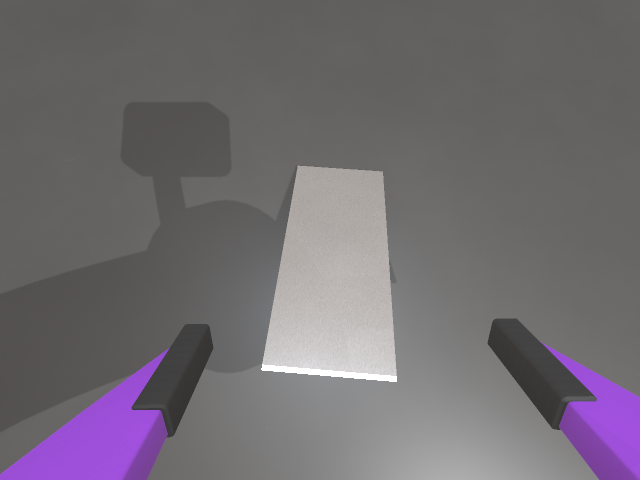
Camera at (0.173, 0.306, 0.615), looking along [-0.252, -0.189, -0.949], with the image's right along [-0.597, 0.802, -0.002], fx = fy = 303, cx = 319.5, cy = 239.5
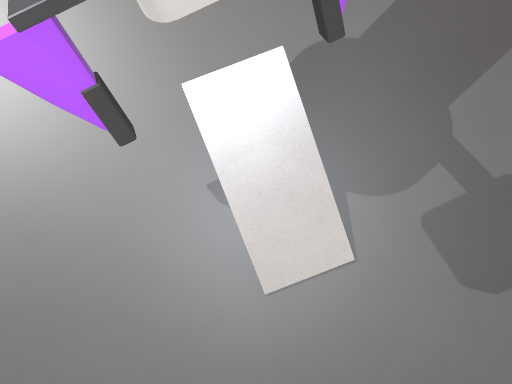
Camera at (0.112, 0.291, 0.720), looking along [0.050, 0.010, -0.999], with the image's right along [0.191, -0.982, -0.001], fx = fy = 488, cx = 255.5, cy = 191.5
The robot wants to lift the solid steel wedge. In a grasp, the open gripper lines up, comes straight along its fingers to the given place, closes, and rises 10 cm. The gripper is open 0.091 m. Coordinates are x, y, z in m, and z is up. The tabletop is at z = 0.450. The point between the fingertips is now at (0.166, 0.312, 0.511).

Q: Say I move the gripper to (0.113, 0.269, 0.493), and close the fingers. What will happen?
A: The fingers miss it, and close on air.

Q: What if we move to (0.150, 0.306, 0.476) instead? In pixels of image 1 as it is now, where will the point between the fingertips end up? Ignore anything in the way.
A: (351, 297)

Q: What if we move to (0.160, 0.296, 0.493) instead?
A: (319, 297)

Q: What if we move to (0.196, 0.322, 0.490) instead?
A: (319, 421)

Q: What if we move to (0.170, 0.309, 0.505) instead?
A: (333, 337)

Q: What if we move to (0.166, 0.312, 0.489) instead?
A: (345, 334)

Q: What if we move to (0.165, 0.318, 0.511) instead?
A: (365, 343)
